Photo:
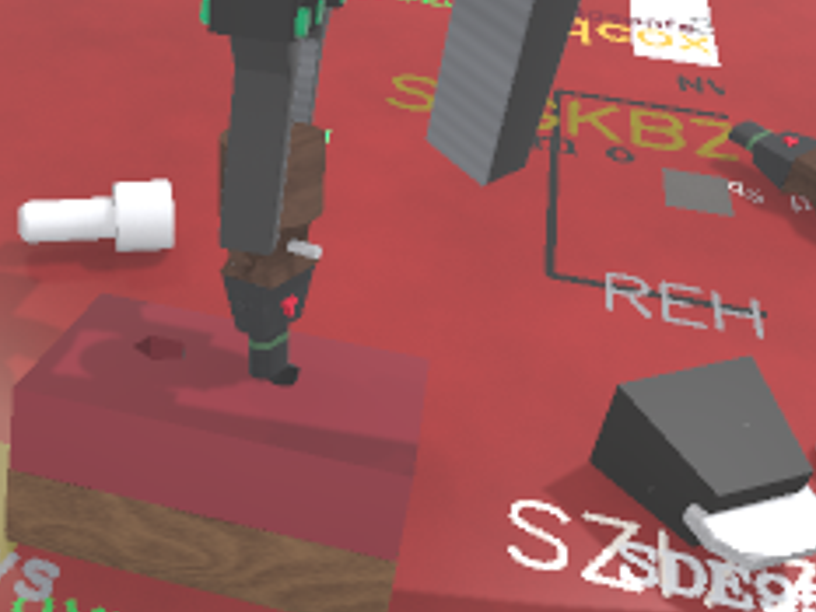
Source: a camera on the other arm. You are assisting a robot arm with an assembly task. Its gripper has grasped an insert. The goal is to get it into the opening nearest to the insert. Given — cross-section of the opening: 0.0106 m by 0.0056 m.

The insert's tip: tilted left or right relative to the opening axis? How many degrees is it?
6° right
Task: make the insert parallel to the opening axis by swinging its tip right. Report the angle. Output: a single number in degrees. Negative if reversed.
-6
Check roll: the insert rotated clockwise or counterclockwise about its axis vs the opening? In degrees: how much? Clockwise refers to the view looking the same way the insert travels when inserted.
Hard to tell from this view: somewhere between 29° clockwise and 5° counterclockwise. A closer look or another angle would help.
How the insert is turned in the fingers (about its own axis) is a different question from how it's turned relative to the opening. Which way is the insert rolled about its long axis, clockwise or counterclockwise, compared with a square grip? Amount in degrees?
Unclear from this view: somewhere between 35° clockwise and 1° clockwise. A closer look or another angle would help.
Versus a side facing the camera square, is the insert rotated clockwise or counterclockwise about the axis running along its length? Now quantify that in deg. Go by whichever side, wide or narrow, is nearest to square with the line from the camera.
Unclear from this view: probably between 59° clockwise and 25° clockwise. A closer look or another angle would help.
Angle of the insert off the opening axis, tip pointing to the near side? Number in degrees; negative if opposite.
-2
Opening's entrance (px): (283, 373)
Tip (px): (268, 368)
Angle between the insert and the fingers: 6°
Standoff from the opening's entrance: 1 mm
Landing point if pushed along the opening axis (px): (267, 372)
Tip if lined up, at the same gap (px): (283, 370)
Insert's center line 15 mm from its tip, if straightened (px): (277, 304)
